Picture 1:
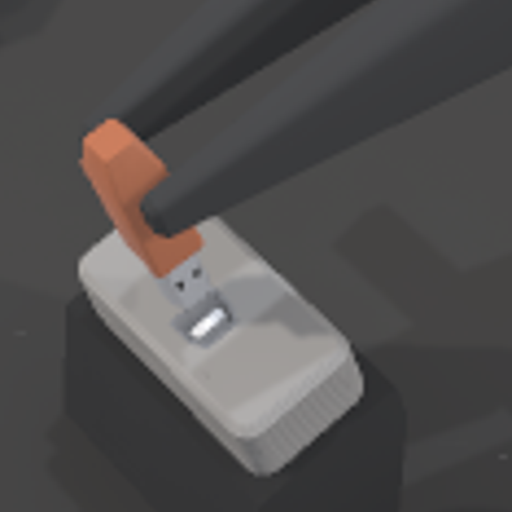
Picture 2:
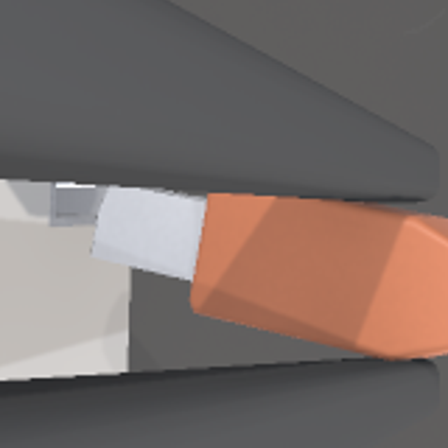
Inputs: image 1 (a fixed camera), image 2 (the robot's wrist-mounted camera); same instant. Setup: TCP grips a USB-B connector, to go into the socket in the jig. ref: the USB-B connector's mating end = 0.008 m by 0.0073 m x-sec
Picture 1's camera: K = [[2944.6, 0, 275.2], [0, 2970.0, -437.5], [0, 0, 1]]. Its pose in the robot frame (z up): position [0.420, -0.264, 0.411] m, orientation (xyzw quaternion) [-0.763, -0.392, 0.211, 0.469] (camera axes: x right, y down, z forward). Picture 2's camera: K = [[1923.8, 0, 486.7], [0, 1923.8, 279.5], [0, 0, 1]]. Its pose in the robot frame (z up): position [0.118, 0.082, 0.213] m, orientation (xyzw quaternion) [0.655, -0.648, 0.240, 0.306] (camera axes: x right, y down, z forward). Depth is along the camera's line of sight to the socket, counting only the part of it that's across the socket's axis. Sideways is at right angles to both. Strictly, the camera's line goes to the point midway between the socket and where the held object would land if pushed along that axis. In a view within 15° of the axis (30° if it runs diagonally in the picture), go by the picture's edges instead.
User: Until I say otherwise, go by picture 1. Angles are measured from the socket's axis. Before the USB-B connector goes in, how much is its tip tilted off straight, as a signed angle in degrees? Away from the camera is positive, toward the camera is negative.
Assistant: -7°
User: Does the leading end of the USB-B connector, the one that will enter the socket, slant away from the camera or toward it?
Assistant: toward
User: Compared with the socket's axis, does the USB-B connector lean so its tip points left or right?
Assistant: Right
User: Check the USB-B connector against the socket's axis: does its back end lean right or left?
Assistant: Left
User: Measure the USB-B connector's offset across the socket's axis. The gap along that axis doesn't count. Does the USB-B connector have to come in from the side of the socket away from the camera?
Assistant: Yes
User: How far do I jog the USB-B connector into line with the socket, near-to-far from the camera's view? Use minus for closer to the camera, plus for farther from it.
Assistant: -3.9 mm
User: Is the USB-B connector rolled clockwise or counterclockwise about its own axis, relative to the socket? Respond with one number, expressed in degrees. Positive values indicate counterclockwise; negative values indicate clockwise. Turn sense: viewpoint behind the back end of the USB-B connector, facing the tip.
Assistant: -3
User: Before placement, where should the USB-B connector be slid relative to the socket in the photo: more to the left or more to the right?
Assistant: It should be slid more to the right.
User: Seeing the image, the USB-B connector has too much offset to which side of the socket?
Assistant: The left
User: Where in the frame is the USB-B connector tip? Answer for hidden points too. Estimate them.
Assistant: x=189, y=289
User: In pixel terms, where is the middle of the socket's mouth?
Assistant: x=206, y=320
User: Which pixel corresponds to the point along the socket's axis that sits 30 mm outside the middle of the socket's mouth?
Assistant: x=161, y=217
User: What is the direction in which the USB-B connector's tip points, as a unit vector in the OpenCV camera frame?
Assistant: [0.33, 0.77, 0.55]
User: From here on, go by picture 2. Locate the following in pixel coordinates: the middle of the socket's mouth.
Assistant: x=83, y=176
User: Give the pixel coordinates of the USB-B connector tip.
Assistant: x=118, y=219
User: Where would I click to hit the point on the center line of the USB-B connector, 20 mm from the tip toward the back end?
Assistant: x=298, y=260
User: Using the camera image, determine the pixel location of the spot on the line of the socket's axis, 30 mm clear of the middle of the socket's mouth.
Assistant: x=354, y=193
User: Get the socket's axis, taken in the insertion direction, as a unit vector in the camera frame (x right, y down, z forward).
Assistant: [-0.91, -0.07, 0.40]
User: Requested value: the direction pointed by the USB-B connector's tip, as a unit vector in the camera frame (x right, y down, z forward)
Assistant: [-0.91, -0.20, 0.37]
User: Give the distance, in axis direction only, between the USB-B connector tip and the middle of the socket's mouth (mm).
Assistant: 4.7
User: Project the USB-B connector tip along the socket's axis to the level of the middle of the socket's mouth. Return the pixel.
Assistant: x=78, y=216
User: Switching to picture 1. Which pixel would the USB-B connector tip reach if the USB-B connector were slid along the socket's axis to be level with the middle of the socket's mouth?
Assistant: x=196, y=305
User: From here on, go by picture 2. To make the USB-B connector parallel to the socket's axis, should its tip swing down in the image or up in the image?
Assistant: Down
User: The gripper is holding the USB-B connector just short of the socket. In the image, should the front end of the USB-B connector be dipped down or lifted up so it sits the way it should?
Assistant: down
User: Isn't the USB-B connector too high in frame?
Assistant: No
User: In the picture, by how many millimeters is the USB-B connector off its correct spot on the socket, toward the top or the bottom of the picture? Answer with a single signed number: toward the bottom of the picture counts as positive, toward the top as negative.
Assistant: +4.0 mm
